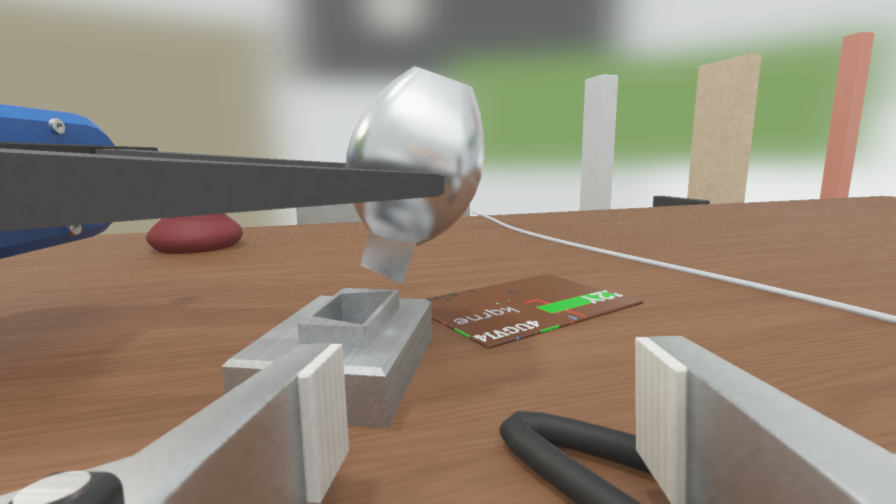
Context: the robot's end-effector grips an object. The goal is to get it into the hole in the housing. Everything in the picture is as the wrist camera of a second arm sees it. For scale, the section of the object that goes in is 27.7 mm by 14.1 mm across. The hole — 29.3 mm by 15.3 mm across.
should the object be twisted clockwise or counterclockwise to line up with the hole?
clockwise
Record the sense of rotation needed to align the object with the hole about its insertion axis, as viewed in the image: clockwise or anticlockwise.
clockwise
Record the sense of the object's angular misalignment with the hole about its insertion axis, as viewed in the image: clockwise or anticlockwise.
anticlockwise
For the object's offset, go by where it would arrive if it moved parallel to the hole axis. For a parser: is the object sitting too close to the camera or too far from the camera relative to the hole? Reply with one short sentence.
It is too far from the camera.
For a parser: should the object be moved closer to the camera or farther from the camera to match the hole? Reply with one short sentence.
It should be moved closer to the camera.
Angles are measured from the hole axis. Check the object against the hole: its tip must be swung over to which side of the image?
Right
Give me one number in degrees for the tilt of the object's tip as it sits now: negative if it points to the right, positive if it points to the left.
+18°
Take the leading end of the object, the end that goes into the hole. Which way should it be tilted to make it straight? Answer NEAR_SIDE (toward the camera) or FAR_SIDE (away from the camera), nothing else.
NEAR_SIDE
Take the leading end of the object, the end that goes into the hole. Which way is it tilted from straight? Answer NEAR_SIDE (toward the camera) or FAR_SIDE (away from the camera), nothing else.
FAR_SIDE
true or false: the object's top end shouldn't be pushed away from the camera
false
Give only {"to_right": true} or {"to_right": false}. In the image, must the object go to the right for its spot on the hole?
{"to_right": false}
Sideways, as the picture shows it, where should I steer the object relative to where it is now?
Further left
